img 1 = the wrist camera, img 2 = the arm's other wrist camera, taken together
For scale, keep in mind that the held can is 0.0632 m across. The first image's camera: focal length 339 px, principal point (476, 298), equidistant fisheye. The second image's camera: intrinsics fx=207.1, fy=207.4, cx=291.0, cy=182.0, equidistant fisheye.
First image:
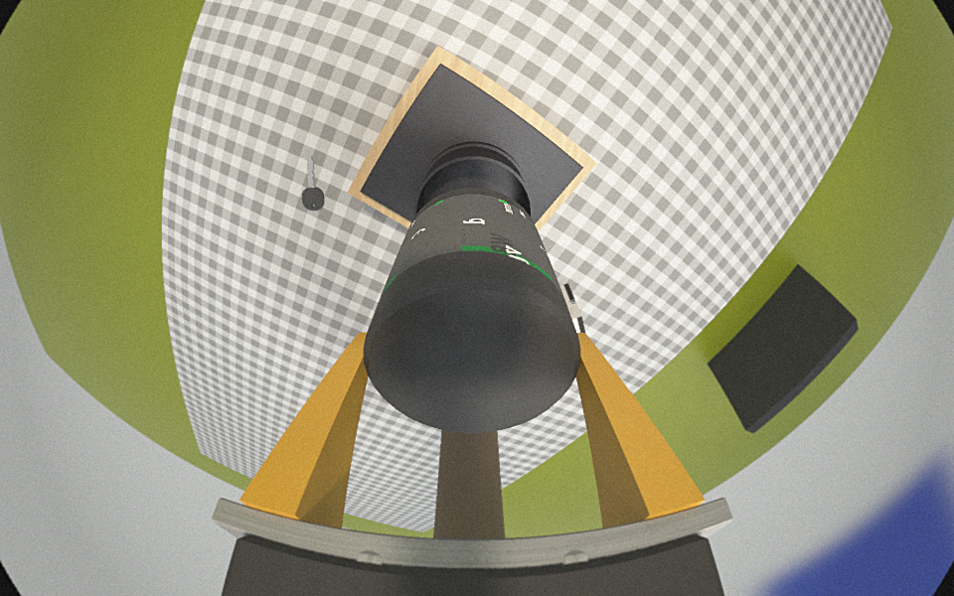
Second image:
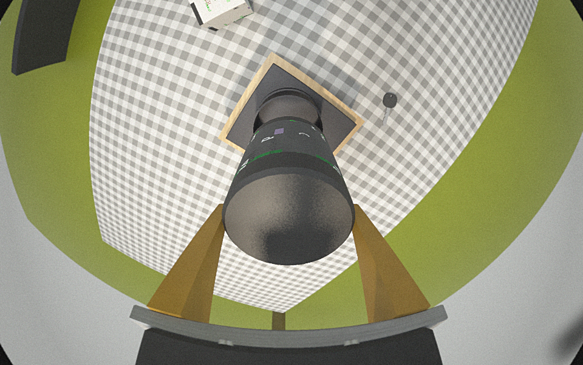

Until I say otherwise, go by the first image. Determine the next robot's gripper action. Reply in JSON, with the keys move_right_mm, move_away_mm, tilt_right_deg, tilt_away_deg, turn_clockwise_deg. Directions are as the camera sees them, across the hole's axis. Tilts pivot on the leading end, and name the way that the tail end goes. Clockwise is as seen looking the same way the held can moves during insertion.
{"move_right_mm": 0.6, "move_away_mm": 1.6, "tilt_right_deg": 0, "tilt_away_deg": 0, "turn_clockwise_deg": 0}
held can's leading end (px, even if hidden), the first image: (472, 251)
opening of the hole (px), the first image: (473, 215)
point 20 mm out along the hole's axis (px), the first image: (473, 228)
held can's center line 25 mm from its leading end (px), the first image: (472, 279)
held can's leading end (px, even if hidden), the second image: (288, 155)
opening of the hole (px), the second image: (288, 131)
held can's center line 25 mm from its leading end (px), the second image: (288, 171)
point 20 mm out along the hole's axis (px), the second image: (287, 138)
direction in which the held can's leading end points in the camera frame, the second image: [-0.01, -0.55, 0.84]
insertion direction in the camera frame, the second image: [-0.01, -0.54, 0.84]
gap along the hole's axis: 52 mm
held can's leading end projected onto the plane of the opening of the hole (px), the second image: (288, 133)
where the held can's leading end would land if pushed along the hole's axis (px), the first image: (472, 212)
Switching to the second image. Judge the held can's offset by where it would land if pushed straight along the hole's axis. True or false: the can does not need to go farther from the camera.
True
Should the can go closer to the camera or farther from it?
Closer
